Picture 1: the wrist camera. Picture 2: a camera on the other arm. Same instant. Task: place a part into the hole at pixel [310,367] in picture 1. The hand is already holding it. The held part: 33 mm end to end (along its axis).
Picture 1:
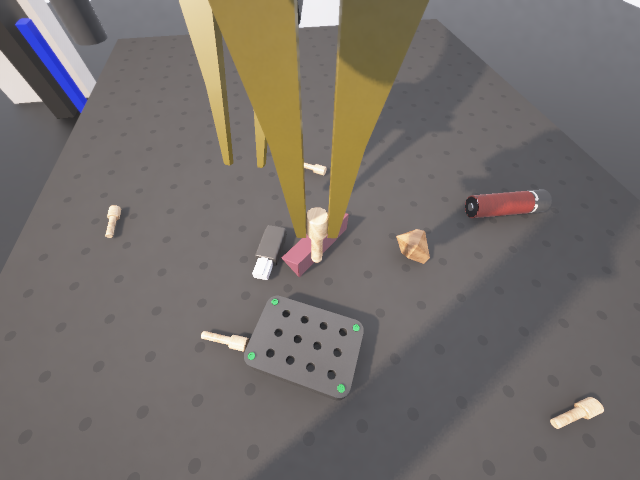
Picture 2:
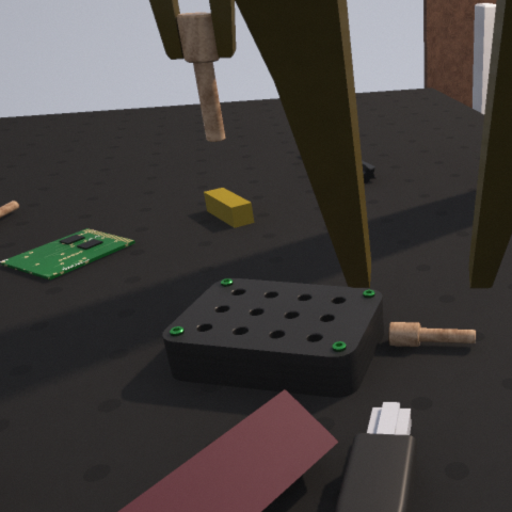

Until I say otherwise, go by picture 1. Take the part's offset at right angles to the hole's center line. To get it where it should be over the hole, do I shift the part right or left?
left
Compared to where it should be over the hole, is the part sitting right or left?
right
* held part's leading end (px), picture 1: (316, 258)
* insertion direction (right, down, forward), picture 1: [-0.01, 0.56, 0.83]
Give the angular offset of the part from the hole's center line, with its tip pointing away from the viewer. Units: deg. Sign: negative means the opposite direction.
-1.0
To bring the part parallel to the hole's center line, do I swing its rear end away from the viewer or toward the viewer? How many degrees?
1.0° toward
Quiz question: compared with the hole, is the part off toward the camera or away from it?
Away from it
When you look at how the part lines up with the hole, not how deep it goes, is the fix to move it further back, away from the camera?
No
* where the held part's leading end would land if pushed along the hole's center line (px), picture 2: (250, 347)
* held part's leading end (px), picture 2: (216, 139)
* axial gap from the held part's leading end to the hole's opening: 69.6 mm
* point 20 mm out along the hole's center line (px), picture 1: (310, 360)
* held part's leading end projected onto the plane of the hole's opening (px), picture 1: (316, 309)
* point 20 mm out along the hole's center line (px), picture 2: (264, 247)
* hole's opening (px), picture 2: (271, 294)
